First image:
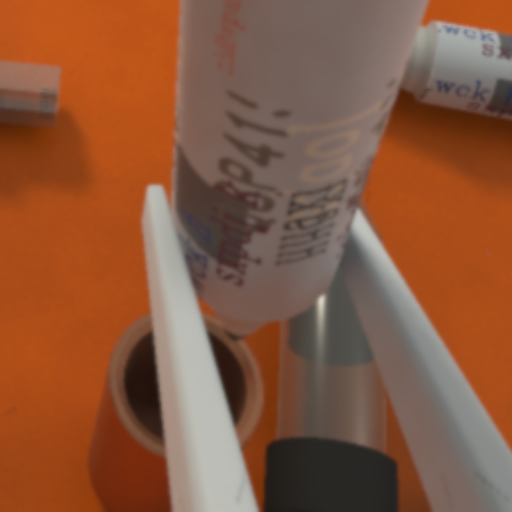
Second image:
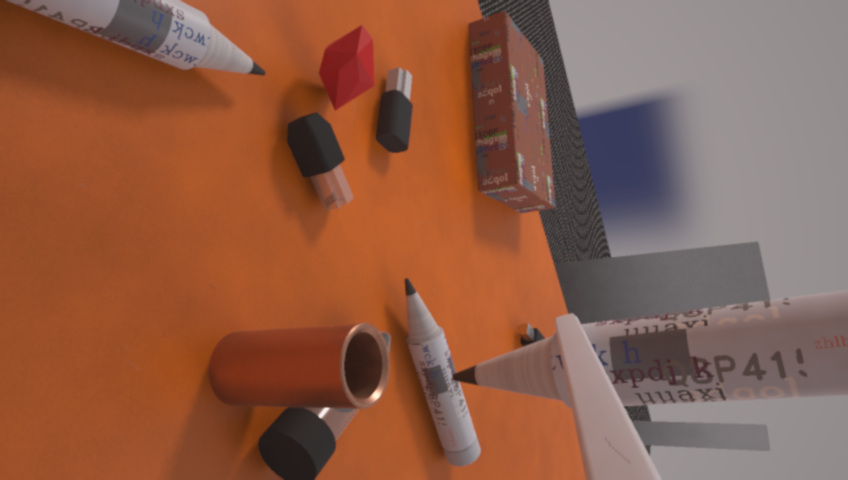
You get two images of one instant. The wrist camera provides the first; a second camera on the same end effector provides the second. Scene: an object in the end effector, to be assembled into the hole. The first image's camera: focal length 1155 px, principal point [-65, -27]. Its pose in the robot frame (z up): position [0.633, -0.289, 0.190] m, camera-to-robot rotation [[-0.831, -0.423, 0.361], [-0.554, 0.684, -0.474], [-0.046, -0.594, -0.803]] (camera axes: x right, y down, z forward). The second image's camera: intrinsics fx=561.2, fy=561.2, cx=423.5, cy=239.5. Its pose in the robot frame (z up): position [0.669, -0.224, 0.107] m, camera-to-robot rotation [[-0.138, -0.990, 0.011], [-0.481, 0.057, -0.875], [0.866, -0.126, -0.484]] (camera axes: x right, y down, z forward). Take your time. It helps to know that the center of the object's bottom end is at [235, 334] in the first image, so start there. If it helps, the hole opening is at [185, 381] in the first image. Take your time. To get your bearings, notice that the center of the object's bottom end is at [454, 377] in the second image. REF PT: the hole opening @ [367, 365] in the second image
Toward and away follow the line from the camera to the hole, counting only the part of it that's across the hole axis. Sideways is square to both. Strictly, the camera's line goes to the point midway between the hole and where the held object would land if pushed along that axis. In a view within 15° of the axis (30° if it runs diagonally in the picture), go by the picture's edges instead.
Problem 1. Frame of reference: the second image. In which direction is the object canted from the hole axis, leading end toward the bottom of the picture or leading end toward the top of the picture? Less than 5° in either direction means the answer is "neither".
neither

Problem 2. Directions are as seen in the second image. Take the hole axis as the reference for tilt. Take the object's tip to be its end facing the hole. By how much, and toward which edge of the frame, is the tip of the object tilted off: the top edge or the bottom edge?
4° toward the bottom edge

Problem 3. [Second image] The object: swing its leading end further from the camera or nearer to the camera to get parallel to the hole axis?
Nearer

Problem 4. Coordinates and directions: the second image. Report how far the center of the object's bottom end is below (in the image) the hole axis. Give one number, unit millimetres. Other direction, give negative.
3.4
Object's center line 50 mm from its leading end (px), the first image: [269, 153]
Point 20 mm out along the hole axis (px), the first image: [204, 335]
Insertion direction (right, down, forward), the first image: [0.05, 0.59, 0.80]
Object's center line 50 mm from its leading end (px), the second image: [664, 358]
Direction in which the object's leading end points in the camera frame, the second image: [-0.83, 0.20, 0.53]
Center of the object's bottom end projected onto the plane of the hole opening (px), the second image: [368, 377]
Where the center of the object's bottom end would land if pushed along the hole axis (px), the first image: [206, 395]

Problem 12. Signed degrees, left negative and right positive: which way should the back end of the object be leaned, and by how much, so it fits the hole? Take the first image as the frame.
+5°
